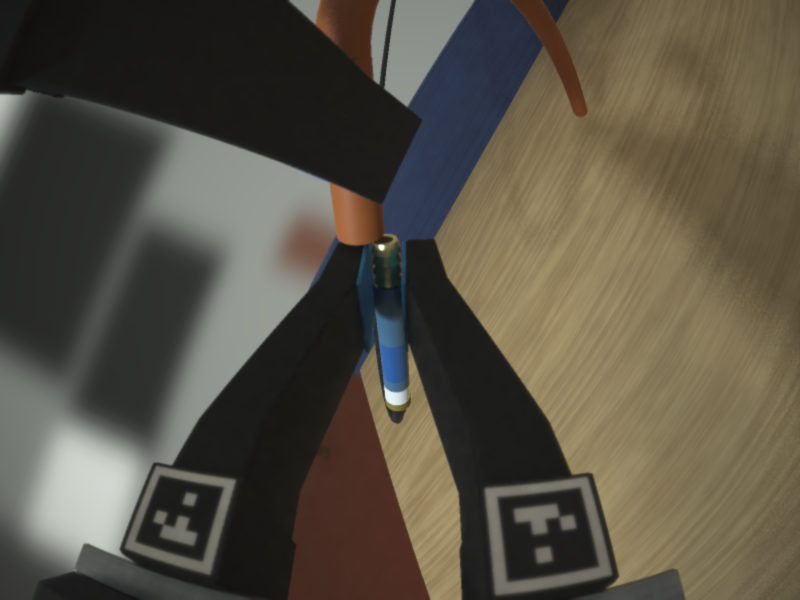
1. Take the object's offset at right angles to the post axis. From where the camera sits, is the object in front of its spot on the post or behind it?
behind
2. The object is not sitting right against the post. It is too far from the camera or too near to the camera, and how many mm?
Too far from the camera, by 2.0 mm.
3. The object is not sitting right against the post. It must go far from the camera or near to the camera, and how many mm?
Near to the camera, by 2.0 mm.
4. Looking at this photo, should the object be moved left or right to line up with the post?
It should be moved right.
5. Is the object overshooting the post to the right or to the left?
left
